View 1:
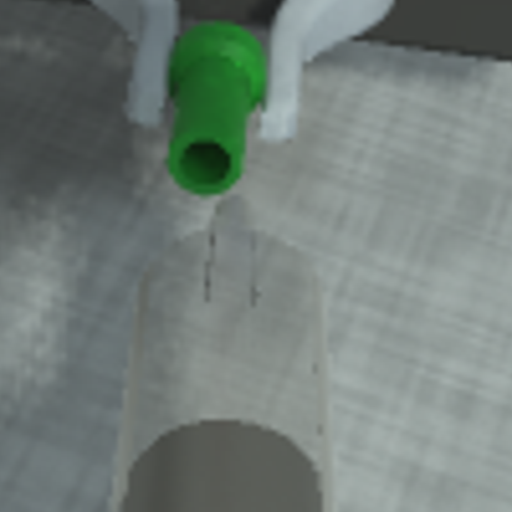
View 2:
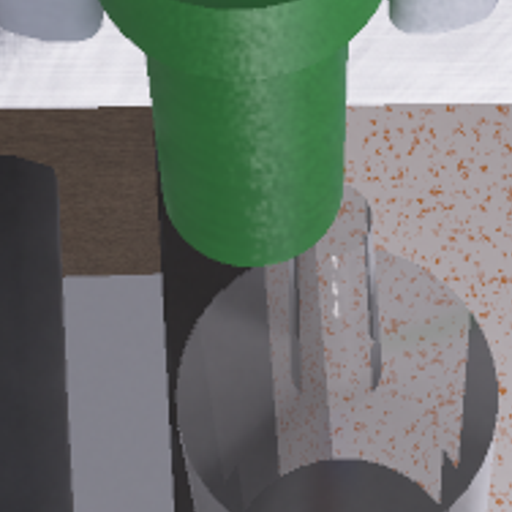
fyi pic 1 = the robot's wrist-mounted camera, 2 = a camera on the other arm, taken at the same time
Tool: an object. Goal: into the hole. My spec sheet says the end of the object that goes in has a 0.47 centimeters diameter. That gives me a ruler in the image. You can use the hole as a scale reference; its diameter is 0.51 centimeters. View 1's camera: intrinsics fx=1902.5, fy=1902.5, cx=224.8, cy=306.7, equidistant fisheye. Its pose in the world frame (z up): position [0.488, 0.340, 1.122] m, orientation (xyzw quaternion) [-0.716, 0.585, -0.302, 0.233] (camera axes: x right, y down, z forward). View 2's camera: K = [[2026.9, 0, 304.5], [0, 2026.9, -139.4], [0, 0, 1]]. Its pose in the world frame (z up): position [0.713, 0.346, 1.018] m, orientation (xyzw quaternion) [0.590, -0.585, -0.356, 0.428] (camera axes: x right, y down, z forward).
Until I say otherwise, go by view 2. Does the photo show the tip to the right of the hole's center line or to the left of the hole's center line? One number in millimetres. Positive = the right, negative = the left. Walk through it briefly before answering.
Tip at [329, 218], hole at [253, 182]
Gap along the axis ≈ 6.6 mm
Pushed straight in, it lands at [331, 150]
Its miss has a component of 78.6 px to the right
Scale that way ≈ 23.78 px/mm
Offset = 78.6 / 23.78 = 3.3 mm
Answer: +3.3
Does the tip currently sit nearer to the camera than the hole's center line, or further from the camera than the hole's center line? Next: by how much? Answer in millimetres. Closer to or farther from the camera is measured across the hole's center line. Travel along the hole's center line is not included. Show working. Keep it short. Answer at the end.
View 2: tip at [329, 218], hole at [253, 182]
View 1: tip at [233, 212], hole at [205, 162]
Let g be the gap along the axis, d the offset away from view 2's camera, and s the offset to the right in view 2
s ≈ 3.3 mm
In view 2 it looks 1.8 mm out along the axis: 0.44 g - 0.9 d + 0.04 s = 1.8
In view 1 it looks 4.4 mm out along the axis: 0.47 g + 0.88 d - 0.01 s = 4.4
Solving: g = 6.7 mm, d = 1.4 mm
Answer: 1.4 mm further
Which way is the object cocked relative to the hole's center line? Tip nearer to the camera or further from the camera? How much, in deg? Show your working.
Tip at [329, 218]
30 mm back along its center line: [340, 469]
If it were straight, that would be at [324, 446]
The difference has a component of 23.3 px nearer to the camera
At about 17.36 px/mm, that's 23.3 / 17.36 = 1.3 mm
Its rear end leans asin(1.3 / 30) = 2° that way, so its tip points further from the camera
Answer: 2 deg further
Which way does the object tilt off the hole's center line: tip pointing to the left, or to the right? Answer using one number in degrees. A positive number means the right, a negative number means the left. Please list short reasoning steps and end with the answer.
Tip at [329, 218]
30 mm back along its center line: [340, 469]
If it were straight, that would be at [324, 446]
The difference has a component of 14.7 px to the right
At about 17.59 px/mm, that's 14.7 / 17.59 = 0.8 mm
Its rear end leans asin(0.8 / 30) = 2° that way, so its tip points to the left
Answer: -2
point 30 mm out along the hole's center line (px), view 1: [184, 327]
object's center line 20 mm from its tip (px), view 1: [230, 317]
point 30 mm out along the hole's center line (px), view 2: [265, 432]
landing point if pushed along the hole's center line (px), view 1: [236, 179]
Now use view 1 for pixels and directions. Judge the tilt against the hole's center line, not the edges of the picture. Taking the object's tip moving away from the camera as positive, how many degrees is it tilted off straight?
3°
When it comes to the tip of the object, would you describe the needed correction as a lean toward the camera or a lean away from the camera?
Toward
